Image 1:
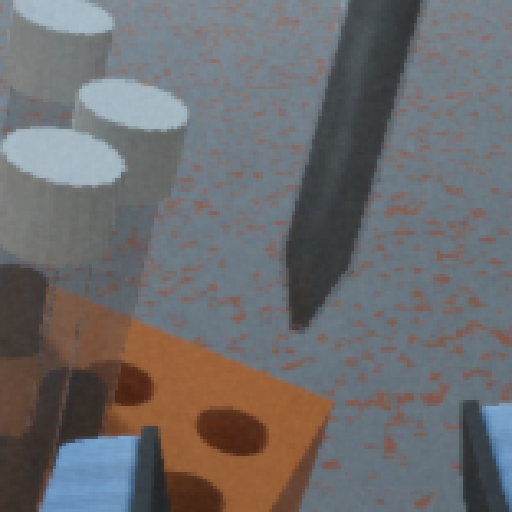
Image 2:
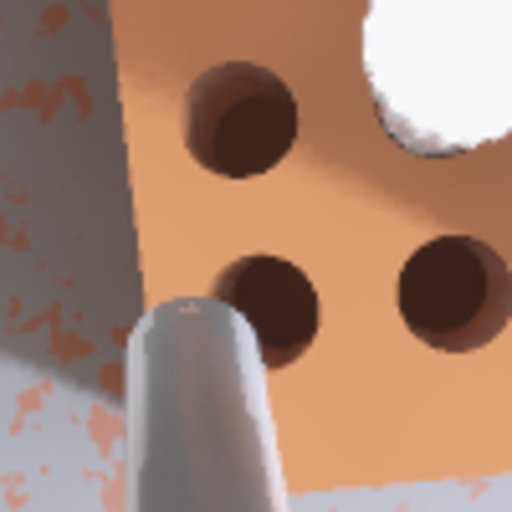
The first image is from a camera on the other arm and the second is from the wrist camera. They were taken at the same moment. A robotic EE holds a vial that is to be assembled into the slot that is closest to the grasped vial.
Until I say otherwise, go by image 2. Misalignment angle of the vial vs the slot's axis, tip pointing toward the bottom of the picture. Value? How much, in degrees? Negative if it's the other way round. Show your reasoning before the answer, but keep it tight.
Tip at [189, 320]
30 mm back along its center line: [200, 444]
If it were straight, that would be at [152, 336]
The difference has a component of 108.8 px toward the bottom of the picture
At about 12.86 px/mm, that's 108.8 / 12.86 = 8.5 mm
Its back end leans asin(8.5 / 30) = 16° that way, so its tip points toward the top of the picture
Answer: -16
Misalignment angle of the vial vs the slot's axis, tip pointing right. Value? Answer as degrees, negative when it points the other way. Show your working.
Tip at [189, 320]
30 mm back along its center line: [200, 444]
If it were straight, that would be at [152, 336]
The difference has a component of 45.8 px right
At about 12.91 px/mm, that's 45.8 / 12.91 = 3.5 mm
Its back end leans asin(3.5 / 30) = 7° that way, so its tip points left
Answer: -7
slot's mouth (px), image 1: [232, 431]
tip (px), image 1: [297, 328]
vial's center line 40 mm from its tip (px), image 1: [368, 65]
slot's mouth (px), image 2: [260, 313]
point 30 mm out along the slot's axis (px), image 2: [242, 325]
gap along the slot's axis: 22.5 mm
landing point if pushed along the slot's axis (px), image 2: [209, 311]
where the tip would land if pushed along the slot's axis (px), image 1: [261, 446]
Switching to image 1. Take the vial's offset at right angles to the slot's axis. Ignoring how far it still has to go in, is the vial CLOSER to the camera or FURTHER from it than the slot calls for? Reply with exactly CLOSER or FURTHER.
CLOSER
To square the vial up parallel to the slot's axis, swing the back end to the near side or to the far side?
near side
